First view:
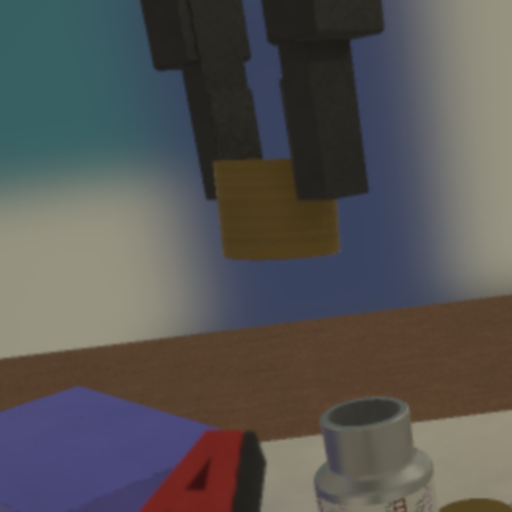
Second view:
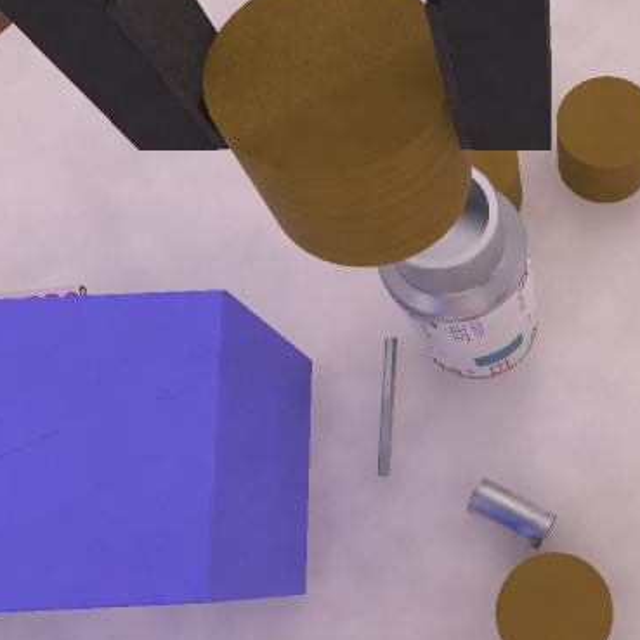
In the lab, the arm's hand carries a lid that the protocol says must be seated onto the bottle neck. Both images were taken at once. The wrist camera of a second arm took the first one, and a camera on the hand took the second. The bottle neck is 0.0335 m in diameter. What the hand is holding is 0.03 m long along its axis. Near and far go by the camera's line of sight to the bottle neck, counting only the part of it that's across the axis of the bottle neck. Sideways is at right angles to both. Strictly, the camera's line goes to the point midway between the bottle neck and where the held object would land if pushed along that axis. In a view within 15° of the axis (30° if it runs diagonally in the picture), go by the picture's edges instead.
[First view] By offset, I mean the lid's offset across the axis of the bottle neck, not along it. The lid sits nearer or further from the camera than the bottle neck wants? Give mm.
Nearer, 11.4 mm.
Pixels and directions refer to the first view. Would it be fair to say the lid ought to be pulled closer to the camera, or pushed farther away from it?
pushed
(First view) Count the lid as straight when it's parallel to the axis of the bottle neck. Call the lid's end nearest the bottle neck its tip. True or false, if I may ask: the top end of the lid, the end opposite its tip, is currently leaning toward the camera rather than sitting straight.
False
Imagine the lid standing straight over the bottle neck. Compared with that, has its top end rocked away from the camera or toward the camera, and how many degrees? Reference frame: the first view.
Away from the camera, 3.1 degrees.
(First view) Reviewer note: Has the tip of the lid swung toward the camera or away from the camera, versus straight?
The tip has swung 3.1° toward the camera.
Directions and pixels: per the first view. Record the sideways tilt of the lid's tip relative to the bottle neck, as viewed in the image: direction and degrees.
Left, 5.2°
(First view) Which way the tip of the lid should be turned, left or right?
It should be turned to the right.
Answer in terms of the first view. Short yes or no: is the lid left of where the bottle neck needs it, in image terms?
Yes
